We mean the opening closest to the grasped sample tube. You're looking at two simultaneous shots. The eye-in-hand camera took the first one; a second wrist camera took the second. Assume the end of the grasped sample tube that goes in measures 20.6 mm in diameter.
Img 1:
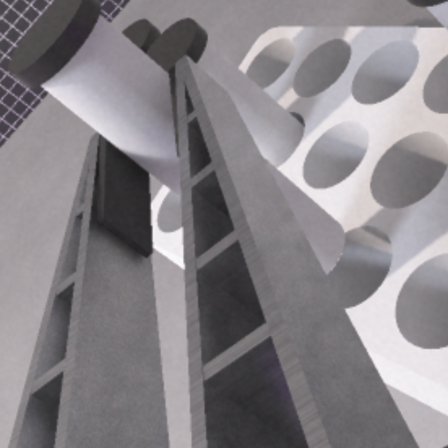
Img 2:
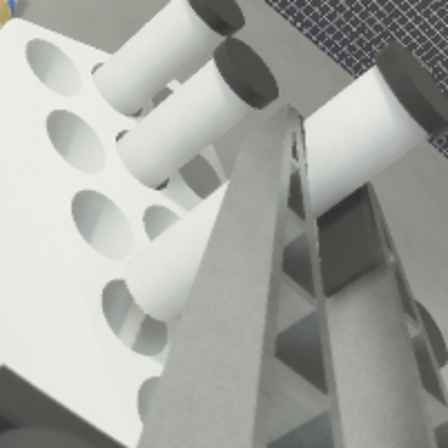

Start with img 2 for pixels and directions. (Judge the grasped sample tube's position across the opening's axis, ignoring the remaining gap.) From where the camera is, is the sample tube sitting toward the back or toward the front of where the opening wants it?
front
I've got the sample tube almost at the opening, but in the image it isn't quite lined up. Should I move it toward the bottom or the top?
bottom
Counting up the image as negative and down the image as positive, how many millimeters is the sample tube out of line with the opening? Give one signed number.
-3.3 mm
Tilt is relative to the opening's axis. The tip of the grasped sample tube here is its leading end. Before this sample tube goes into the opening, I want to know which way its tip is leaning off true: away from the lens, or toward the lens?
Toward the lens
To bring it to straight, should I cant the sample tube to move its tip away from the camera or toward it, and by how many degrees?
Tip away from the camera, 2°
